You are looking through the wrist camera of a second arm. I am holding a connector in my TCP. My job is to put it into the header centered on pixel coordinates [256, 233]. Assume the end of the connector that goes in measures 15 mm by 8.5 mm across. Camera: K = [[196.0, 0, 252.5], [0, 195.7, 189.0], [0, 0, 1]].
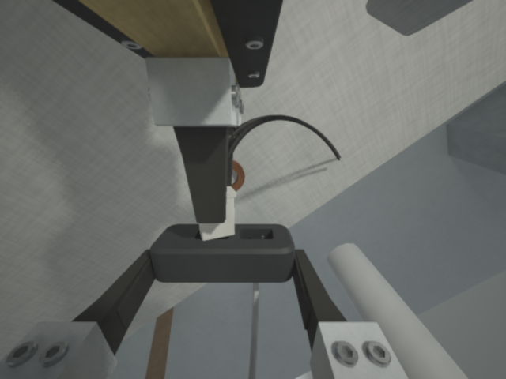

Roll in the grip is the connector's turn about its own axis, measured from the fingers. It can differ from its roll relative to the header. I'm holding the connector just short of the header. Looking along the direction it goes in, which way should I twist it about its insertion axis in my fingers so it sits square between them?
Clockwise
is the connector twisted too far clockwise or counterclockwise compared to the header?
counterclockwise
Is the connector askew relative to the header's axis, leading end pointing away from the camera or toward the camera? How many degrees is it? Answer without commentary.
Away, 2°
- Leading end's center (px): (217, 233)
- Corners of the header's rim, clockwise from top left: (240, 229), (272, 229), (274, 239), (239, 239)
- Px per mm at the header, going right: 2.1
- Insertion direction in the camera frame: [0.00, 0.95, 0.30]
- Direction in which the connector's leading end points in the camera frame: [-0.02, 0.94, 0.34]
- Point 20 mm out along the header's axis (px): (256, 193)
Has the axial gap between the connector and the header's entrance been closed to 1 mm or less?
Yes
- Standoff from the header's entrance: 0.3 mm
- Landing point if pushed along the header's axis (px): (217, 233)
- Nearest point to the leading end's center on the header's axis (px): (256, 233)
